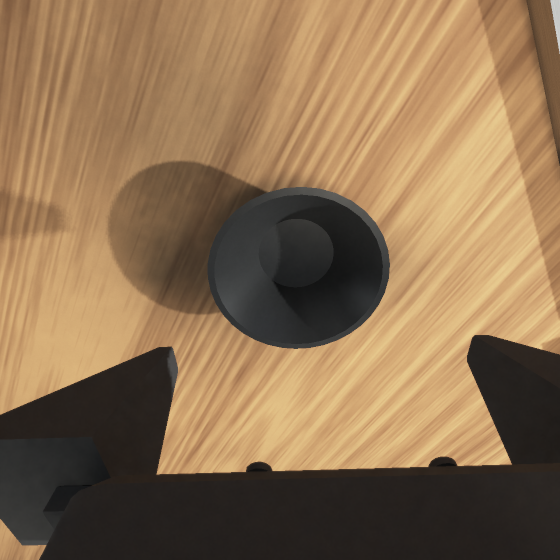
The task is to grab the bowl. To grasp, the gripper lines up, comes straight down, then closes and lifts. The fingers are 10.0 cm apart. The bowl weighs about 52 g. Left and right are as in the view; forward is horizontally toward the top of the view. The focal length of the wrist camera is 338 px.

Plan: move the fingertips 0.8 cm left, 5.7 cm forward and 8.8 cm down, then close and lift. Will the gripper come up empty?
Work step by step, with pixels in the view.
Open fingertips: (190, 148) and (394, 137)
Their height above the table: 0.7 cm
Way in: clear.
Between the pads: nothing. They close 1.0 cm to the side of it.
Answer: Yes
